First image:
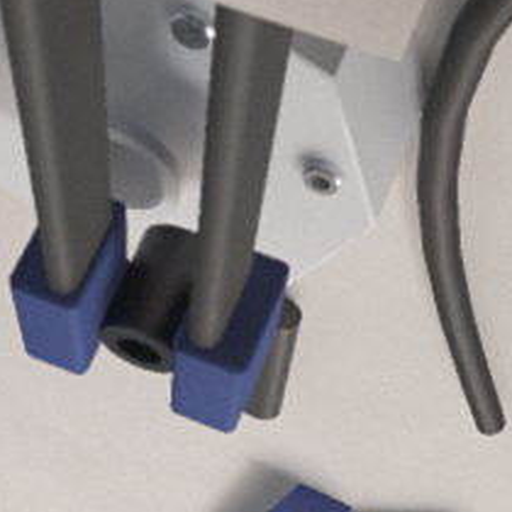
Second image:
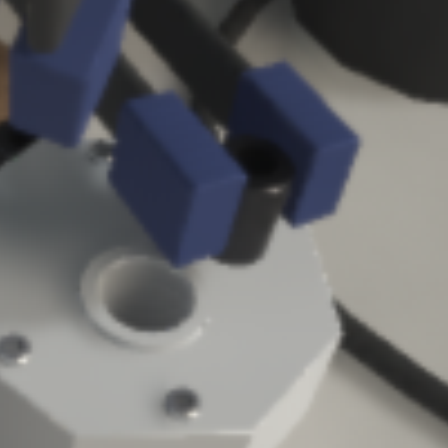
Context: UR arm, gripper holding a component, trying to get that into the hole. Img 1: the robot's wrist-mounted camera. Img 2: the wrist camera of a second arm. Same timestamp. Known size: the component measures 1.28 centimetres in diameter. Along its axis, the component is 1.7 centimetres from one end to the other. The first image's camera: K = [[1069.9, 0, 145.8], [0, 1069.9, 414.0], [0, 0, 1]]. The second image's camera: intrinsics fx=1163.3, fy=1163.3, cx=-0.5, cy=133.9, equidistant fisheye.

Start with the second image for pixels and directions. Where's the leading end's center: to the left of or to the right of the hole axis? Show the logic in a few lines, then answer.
Leading end at (230, 237), hole at (146, 293)
Gap along the axis ≈ 7.8 mm
Pushed straight in, it lands at (220, 269)
Its miss has a component of 64.4 px to the right
Scale that way ≈ 6.03 px/mm
Offset = 64.4 / 6.03 = 10.7 mm
=> right
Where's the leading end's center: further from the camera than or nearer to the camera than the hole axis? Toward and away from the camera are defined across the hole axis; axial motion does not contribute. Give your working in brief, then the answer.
The second image: leading end at (230, 237), hole at (146, 293)
The first image: leading end at (183, 250), hole at (113, 174)
Let g be the gap along the axis, d the offset away from the second image's camera, and s the offset to the right in the second image
s ≈ 10.7 mm
In the second image it looks 12.1 mm out along the axis: 0.67 g + 0.74 d - 0.03 s = 12.1
In the first image it looks 4.7 mm out along the axis: 0.86 g - 0.46 d + 0.23 s = 4.7
Solving: g = 7.8 mm, d = 9.7 mm
=> further
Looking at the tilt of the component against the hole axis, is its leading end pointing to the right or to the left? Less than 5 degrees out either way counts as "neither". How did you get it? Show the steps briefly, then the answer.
Leading end at (230, 237)
10 mm back along its center line: (245, 193)
If it were straight, that would be at (243, 193)
The difference has a component of 1.6 px to the right
At about 6.32 px/mm, that's 1.6 / 6.32 = 0.3 mm
Its tail end leans asin(0.3 / 10) = 2° that way, so its leading end points to the left
=> neither
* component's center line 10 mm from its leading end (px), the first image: (157, 308)
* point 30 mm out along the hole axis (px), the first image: (26, 342)
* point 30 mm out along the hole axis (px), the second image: (180, 157)
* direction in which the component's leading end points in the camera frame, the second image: [-0.10, 0.74, 0.67]
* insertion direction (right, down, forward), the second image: [-0.08, 0.75, 0.66]
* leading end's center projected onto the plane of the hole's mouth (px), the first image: (204, 208)
